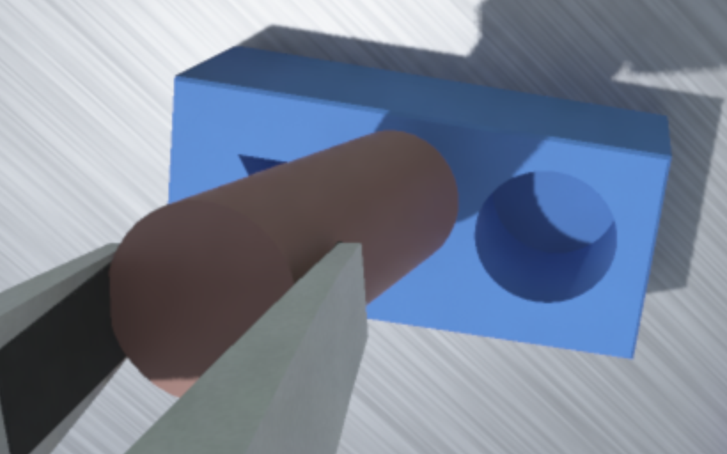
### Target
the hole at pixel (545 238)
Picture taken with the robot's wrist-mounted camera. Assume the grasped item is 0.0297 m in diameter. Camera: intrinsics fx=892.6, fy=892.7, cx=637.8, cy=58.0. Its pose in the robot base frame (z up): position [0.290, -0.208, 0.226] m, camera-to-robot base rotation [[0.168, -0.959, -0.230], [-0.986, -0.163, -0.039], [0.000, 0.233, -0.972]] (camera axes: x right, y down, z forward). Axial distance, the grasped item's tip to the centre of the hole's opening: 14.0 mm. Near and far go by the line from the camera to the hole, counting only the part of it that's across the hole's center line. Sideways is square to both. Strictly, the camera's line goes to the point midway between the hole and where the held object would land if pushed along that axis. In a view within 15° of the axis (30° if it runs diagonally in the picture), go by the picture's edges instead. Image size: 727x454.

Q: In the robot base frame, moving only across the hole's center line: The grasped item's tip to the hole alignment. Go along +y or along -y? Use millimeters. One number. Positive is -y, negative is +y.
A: 33.4
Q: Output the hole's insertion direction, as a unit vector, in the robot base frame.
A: [0.00, 0.00, -1.00]
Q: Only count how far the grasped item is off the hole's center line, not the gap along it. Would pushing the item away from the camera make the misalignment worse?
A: No
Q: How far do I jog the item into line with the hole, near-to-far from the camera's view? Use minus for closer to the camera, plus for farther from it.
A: +1.3 mm
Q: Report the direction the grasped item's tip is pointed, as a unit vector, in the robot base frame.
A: [-0.13, -0.17, -0.98]
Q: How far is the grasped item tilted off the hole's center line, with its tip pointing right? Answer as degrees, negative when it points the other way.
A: 11
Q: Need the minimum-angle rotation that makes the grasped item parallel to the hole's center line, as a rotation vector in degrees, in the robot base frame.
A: [10, -8, 0]
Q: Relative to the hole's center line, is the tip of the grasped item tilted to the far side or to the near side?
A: Far side
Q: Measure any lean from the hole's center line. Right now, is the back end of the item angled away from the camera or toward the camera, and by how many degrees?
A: Toward the camera, 5 degrees
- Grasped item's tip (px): x=392, y=198
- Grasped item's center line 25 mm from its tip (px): x=337, y=228
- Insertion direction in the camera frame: [0.00, -0.23, 0.97]
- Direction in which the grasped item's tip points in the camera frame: [0.14, -0.07, 0.99]
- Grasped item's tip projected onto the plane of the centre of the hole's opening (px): x=408, y=175
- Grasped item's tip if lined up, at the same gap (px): x=539, y=265
